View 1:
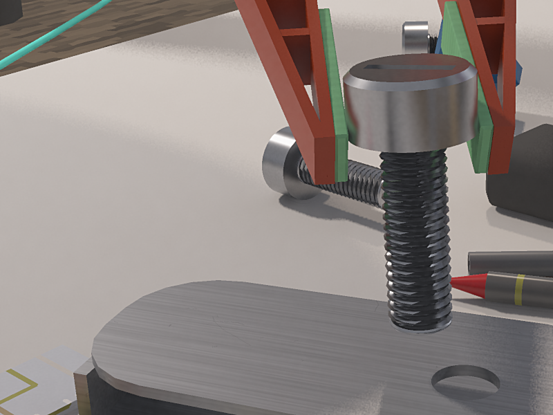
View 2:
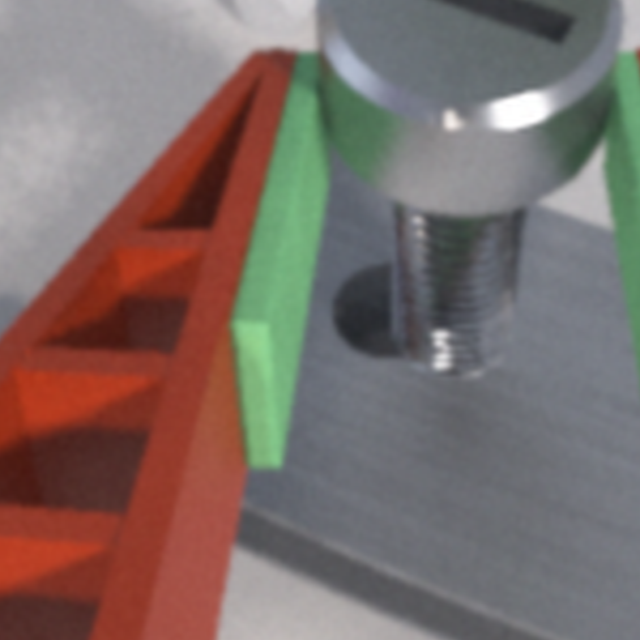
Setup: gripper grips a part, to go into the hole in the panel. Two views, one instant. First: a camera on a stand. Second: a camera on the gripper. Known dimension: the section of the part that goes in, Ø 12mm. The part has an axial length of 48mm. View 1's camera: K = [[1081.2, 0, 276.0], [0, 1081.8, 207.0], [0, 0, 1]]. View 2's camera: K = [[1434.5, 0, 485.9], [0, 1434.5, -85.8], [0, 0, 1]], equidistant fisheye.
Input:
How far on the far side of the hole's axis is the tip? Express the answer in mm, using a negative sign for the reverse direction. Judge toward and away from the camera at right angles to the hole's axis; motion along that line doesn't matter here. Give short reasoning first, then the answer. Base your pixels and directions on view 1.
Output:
View 1: tip at [420, 321], hole at [465, 381]
View 2: tip at [453, 330], hole at [389, 310]
Let g be the gap along the axis, d the offset away from view 1's camera, and s the offset to the right in view 1
s ≈ -8.2 mm
In view 1 it looks 10.6 mm out along the axis: 0.86 g + 0.51 d + 0.01 s = 10.6
In view 2 it looks -2.5 mm out along the axis: 0.54 g - 0.81 d + 0.23 s = -2.5
Solving: g = 8.6 mm, d = 6.5 mm
So: 6.5
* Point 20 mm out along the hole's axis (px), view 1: [467, 282]
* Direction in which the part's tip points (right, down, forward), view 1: [0.09, 0.93, 0.35]
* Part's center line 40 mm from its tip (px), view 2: [466, 68]
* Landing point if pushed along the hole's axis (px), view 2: [454, 373]
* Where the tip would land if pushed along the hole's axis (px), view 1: [420, 362]
